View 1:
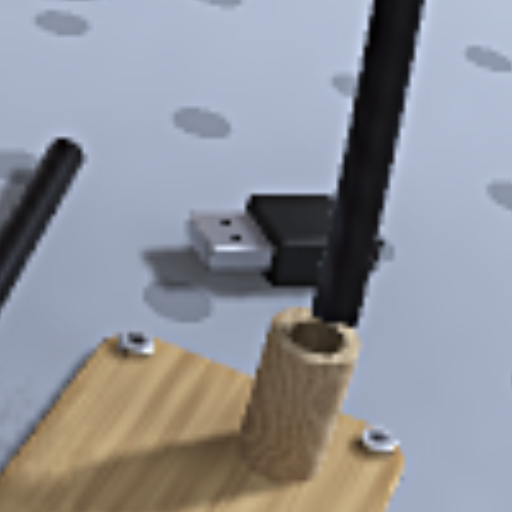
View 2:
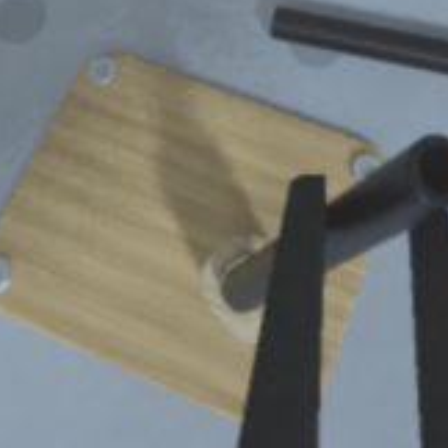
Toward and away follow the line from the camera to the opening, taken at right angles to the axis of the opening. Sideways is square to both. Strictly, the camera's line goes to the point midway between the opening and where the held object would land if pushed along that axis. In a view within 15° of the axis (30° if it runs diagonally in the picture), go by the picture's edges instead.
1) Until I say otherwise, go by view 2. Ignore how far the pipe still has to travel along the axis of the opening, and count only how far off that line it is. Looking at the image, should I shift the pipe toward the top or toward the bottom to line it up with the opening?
Shift it toward the top of the image.
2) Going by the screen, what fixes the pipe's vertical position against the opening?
Bring it higher
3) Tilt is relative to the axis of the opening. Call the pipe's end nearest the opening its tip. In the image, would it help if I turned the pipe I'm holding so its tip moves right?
Yes
